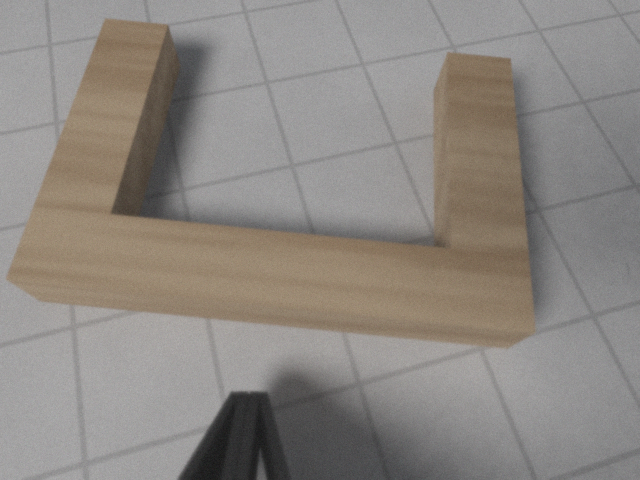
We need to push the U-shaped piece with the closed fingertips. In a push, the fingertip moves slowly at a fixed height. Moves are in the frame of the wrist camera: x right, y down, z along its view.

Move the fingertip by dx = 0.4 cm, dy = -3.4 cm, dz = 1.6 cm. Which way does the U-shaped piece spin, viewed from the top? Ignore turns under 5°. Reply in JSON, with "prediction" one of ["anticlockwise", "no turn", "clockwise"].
{"prediction": "no turn"}

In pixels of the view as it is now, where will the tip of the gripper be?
(276, 246)

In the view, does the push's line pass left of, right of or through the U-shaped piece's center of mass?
Through it
